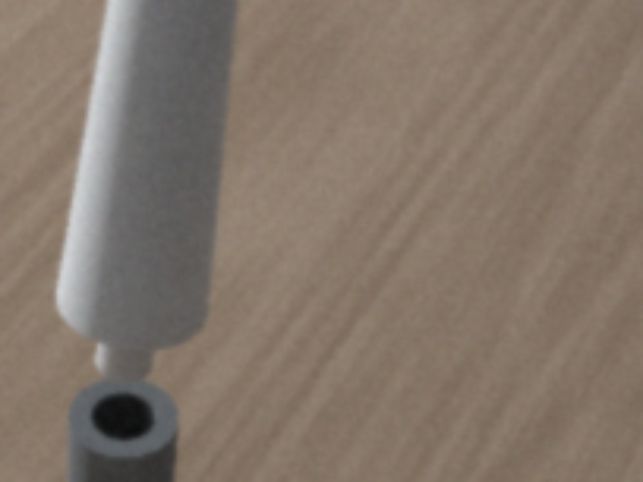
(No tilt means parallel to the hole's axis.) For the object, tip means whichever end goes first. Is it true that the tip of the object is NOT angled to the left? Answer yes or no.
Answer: no
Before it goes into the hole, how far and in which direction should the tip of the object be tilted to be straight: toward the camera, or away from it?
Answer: 5° away from the camera
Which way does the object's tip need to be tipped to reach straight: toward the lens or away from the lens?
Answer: Away from the lens, by 5°.
